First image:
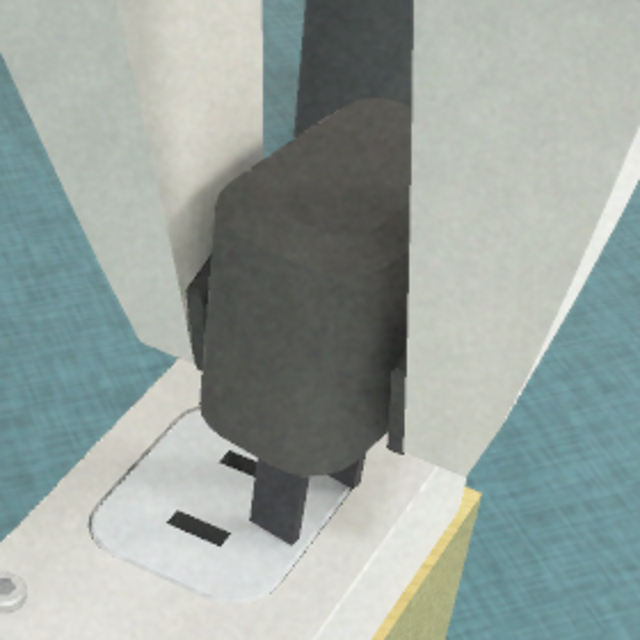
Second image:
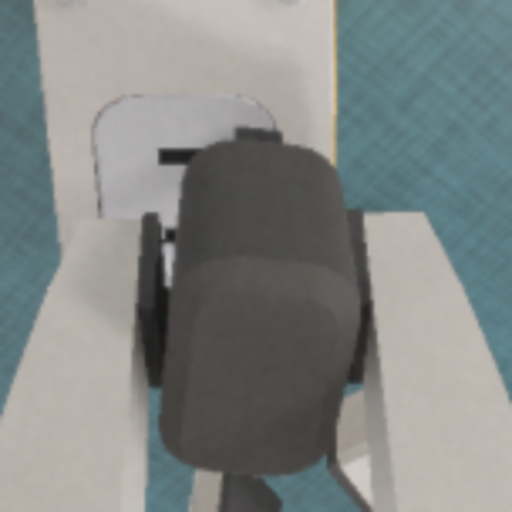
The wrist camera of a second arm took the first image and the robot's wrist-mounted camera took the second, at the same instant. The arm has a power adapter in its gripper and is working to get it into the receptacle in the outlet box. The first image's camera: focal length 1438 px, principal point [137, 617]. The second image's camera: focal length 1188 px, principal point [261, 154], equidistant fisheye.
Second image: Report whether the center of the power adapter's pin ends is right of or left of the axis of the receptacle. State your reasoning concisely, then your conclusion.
Leading end at [251, 173], receptacle at [187, 196]
Gap along the axis ≈ 0.3 mm
Pushed straight in, it lands at [251, 172]
Its miss has a component of 62.0 px right
Scale that way ≈ 7.29 px/mm
Offset = 62.0 / 7.29 = 8.5 mm
So: right

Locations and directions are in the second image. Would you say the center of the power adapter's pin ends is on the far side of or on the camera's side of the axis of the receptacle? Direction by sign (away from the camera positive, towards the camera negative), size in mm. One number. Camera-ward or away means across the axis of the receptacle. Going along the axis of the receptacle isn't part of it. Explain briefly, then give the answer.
The second image: leading end at [251, 173], receptacle at [187, 196]
The first image: leading end at [305, 504], receptacle at [224, 497]
Let g be the gap along the axis, d the offset away from the second image's camera, and s the offset to the right in the second image
s ≈ 8.5 mm
In the second image it looks -4.3 mm out along the axis: 0.51 g + 0.86 d - 0.04 s = -4.3
In the first image it looks -0.3 mm out along the axis: 0.72 g - 0.58 d - 0.38 s = -0.3
Solving: g = 0.2 mm, d = -4.7 mm
So: -4.7

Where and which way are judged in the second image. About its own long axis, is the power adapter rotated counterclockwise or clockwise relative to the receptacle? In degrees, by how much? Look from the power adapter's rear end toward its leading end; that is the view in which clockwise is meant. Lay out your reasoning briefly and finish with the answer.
Across its leading end, its midline runs from [228, 170] to [274, 175]
Matched to the receptacle, that would run from [228, 173] to [274, 172]
So it's rolled about 8° clockwise
So: clockwise, 8 deg

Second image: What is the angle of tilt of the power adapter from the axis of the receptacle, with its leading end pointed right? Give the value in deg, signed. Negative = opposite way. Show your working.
Leading end at [251, 173]
30 mm back along its center line: [254, 299]
If it were straight, that would be at [246, 300]
The difference has a component of 7.7 px right
At about 8.74 px/mm, that's 7.7 / 8.74 = 0.9 mm
Its rear end leans asin(0.9 / 30) = 2° that way, so its leading end points left
So: -2

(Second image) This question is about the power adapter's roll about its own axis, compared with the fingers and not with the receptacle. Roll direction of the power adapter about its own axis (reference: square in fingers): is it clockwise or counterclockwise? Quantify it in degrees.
clockwise, 8 deg
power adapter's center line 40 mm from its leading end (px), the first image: [352, 219]
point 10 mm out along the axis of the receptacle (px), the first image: [229, 434]
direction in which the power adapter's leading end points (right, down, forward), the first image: [-0.03, 0.65, 0.76]
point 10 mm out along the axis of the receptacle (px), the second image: [182, 235]
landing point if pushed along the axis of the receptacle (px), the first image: [304, 505]
